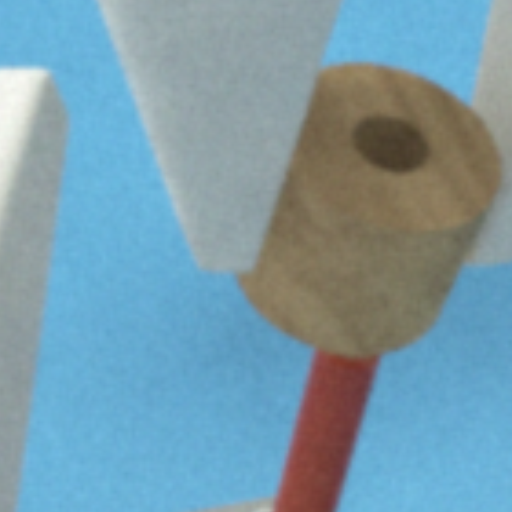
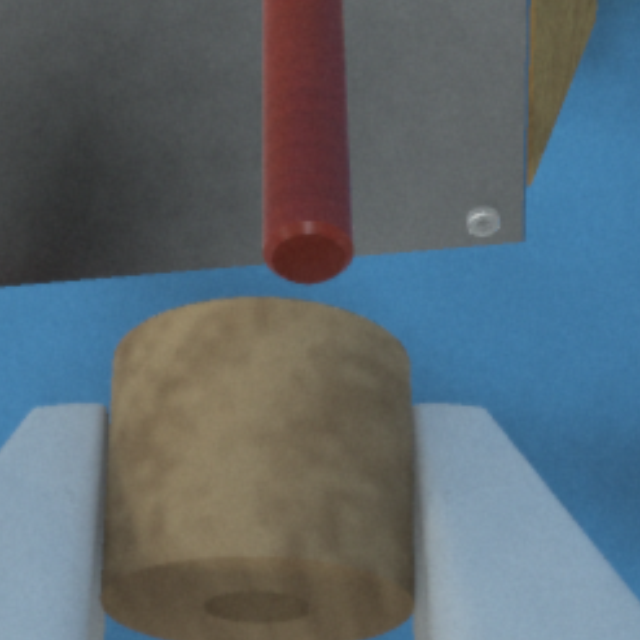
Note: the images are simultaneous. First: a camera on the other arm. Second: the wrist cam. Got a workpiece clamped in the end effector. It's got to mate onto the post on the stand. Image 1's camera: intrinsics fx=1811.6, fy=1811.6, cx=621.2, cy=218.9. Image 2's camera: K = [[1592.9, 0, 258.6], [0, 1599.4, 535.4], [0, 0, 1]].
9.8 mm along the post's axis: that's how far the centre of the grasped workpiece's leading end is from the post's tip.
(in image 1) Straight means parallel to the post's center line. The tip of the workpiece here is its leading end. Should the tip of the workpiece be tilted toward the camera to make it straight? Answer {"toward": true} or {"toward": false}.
{"toward": true}
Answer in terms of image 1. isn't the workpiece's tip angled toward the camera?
no
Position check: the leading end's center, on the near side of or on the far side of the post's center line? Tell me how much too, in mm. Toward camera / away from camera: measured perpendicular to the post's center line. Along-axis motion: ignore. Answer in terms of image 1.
Near side, 2 mm
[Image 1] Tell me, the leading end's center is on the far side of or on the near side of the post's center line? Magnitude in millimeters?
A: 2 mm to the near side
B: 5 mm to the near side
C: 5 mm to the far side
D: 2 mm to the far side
A
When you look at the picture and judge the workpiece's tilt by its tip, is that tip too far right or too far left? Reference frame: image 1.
The tip is too far left.
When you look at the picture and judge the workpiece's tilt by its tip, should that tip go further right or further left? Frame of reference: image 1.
The tip should go further right.
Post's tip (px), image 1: (350, 342)
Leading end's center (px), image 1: (339, 271)
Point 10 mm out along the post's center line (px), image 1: (371, 265)
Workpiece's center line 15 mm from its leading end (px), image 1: (380, 168)
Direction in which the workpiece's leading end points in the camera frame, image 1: [-0.36, 0.66, 0.66]
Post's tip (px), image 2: (308, 259)
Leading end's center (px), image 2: (261, 365)
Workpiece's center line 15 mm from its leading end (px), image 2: (258, 561)
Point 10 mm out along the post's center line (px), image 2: (311, 363)
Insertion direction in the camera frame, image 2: [0.00, -0.84, 0.54]
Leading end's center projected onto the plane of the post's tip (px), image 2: (261, 264)
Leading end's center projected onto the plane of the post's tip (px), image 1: (319, 348)
